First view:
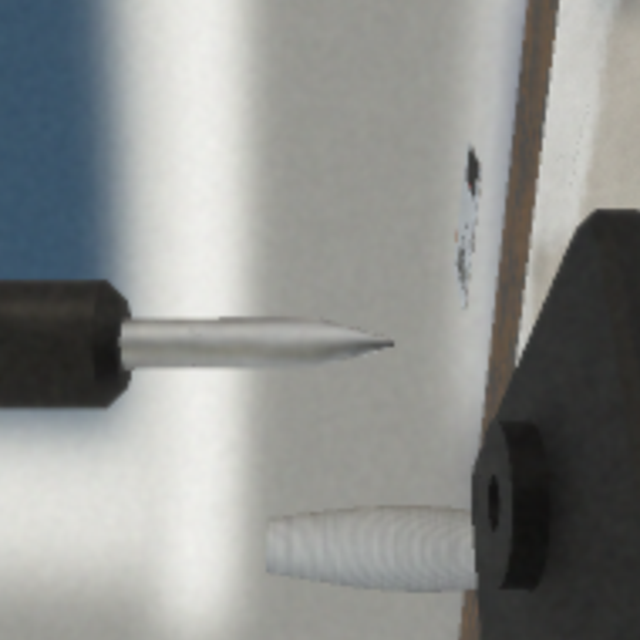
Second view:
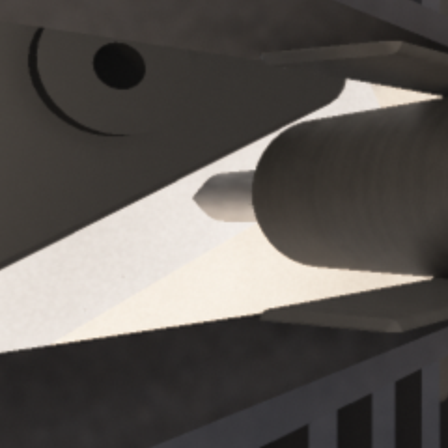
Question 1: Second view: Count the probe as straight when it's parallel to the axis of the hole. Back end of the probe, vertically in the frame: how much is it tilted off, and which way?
2°, up
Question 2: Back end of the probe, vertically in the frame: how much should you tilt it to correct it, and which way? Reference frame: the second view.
2°, down
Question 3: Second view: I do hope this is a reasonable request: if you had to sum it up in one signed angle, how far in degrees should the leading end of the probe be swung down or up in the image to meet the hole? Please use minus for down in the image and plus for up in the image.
+2°
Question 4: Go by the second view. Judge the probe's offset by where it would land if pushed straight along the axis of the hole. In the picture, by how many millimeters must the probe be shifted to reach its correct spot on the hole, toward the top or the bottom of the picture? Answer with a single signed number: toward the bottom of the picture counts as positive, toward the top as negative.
-17.2 mm
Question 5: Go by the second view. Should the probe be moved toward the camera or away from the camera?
toward the camera
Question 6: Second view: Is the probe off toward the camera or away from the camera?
away from the camera
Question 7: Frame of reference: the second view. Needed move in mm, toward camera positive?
1.8 mm
